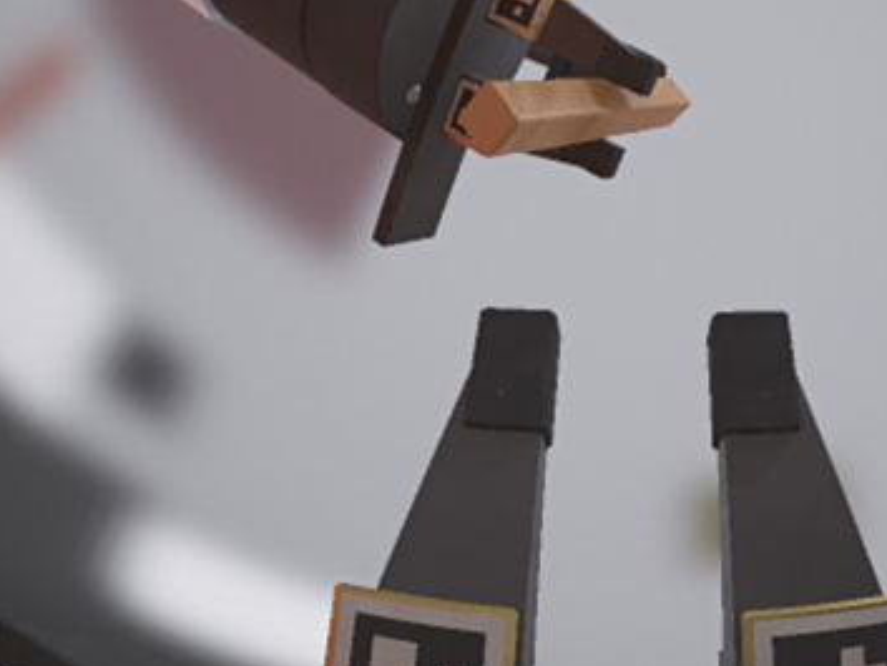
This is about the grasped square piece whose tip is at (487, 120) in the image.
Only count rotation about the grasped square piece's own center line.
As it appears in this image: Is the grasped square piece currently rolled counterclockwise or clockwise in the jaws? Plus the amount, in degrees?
clockwise, 24°
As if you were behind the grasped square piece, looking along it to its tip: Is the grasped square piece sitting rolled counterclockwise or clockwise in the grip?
counterclockwise
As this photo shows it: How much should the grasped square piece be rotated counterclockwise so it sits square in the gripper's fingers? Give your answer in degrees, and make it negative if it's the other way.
24
